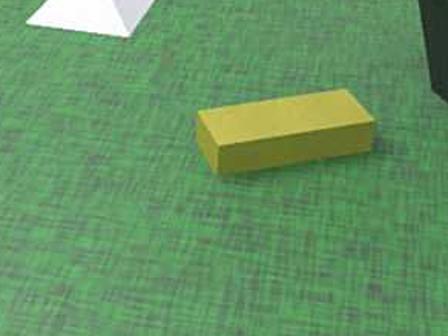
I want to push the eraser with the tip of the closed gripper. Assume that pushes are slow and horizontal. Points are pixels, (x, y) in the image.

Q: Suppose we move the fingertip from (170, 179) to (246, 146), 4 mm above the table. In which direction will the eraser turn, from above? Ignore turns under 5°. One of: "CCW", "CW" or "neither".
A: neither
